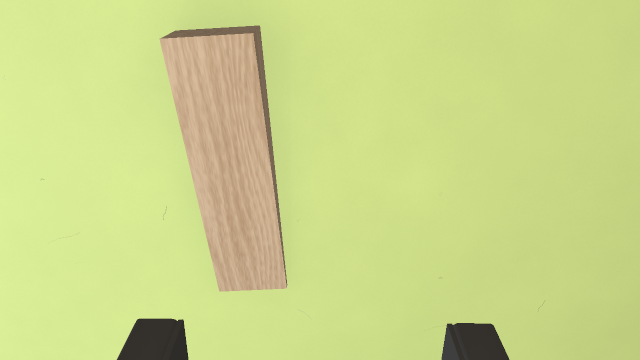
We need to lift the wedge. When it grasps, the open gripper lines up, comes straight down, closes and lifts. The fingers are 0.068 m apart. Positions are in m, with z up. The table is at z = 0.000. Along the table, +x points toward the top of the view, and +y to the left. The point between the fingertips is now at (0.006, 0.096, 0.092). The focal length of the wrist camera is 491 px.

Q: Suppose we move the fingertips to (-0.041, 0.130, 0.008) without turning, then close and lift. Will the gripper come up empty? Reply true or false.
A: true
